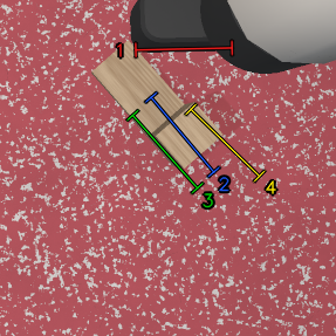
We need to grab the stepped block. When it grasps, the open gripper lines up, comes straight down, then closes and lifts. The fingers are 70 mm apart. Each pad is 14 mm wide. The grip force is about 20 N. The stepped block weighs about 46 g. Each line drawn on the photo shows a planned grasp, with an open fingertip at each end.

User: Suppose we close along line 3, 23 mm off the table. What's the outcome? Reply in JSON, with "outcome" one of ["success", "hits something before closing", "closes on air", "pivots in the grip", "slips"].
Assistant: {"outcome": "success"}
